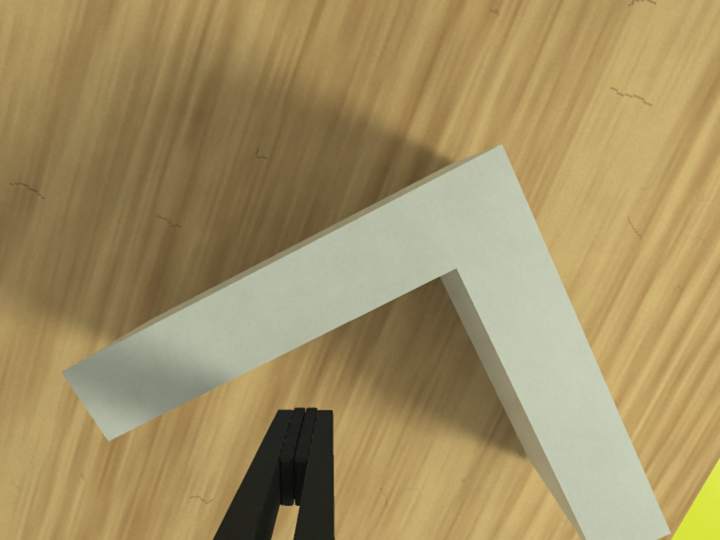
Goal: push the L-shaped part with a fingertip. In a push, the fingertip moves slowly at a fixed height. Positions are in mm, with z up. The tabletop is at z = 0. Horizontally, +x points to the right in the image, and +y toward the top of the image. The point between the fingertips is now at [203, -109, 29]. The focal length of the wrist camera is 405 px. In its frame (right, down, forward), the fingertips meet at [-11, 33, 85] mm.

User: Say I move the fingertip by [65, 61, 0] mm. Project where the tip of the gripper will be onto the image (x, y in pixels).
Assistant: [650, 119]

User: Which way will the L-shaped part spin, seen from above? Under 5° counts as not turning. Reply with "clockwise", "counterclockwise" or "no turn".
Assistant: no turn

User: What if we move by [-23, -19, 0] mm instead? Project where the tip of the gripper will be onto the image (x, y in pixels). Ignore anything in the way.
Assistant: [203, 505]

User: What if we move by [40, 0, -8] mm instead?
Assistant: [483, 406]

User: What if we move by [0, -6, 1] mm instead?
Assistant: [308, 453]

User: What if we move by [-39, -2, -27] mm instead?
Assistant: [174, 378]

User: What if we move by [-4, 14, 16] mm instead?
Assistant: [267, 398]
